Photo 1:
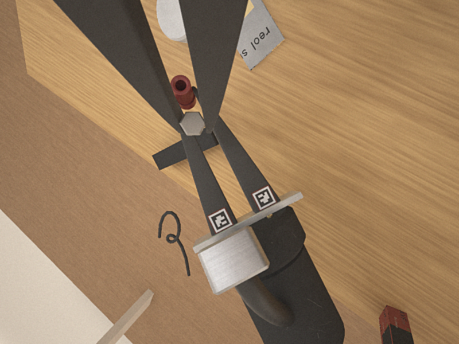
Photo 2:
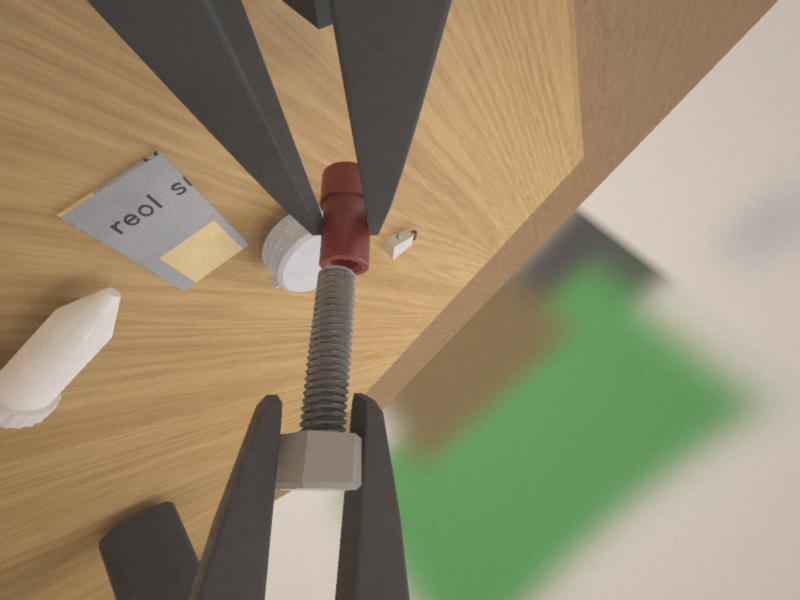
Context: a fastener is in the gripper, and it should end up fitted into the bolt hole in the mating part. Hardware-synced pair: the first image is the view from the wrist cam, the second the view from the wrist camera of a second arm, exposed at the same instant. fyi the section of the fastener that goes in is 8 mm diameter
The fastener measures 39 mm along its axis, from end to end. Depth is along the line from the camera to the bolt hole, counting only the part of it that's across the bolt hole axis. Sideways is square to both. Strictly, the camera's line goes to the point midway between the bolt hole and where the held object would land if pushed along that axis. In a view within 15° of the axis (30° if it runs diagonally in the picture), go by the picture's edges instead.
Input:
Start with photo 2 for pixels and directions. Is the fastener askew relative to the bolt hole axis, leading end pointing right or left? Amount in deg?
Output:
Right, 1°

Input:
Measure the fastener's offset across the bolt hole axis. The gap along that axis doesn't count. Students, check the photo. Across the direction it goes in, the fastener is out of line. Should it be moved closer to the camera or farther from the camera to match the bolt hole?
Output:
Farther

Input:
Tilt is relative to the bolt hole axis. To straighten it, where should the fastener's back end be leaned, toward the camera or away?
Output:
It should be leaned away from the camera.

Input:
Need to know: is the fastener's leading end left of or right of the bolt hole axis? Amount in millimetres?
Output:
Left, 2 mm

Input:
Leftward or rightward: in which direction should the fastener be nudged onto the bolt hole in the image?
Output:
Rightward

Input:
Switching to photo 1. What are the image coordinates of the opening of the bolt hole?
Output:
(180, 84)

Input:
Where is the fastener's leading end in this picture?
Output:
(194, 128)

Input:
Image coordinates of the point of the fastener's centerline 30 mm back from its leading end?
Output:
(193, 124)

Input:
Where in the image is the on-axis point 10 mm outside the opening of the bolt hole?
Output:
(178, 78)

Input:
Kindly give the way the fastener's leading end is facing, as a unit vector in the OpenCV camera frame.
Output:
[-0.13, -0.13, 0.98]

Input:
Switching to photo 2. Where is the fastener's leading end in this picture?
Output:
(337, 275)

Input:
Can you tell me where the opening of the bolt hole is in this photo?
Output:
(344, 267)

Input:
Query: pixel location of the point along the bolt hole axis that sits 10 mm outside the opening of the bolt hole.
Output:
(342, 295)

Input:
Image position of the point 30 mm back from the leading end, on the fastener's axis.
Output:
(322, 427)

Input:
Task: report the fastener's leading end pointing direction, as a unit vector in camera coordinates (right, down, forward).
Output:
[0.00, -0.88, 0.48]

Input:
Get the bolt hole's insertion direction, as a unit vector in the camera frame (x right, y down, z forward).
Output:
[0.00, -0.94, 0.33]

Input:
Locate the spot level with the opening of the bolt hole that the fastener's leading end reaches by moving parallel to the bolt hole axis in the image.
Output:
(342, 188)

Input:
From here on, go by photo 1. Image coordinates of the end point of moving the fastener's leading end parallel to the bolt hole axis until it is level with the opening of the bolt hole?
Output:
(197, 134)
